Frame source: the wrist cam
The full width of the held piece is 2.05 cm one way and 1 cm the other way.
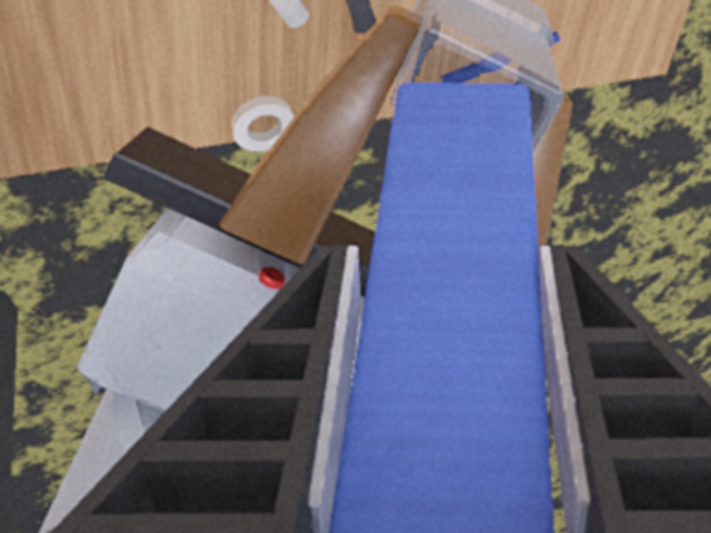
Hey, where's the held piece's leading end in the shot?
[463, 107]

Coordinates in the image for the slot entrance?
[476, 100]

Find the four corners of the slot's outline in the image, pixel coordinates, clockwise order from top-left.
[433, 43], [550, 100], [518, 155], [403, 100]

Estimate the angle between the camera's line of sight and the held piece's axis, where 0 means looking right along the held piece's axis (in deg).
40

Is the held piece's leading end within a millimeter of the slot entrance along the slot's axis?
No

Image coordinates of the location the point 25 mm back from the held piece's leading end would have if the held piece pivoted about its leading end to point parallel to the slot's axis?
[459, 177]

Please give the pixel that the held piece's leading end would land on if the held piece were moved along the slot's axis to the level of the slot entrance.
[463, 93]

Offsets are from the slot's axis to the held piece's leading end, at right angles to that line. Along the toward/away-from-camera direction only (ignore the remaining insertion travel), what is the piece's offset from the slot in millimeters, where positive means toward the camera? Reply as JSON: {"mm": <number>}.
{"mm": 1.1}

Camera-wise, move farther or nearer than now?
Farther

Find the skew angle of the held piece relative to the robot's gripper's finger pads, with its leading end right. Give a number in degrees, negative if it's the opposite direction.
3

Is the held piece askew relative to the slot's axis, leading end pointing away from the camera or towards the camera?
Towards

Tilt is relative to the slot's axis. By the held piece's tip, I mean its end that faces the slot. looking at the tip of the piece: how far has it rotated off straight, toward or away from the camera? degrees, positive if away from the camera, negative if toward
-19°

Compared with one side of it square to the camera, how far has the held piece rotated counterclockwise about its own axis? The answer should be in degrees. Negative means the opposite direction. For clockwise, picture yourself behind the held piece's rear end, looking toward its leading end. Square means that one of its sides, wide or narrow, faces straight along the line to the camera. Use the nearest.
3

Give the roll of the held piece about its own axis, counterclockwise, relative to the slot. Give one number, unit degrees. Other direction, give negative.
27
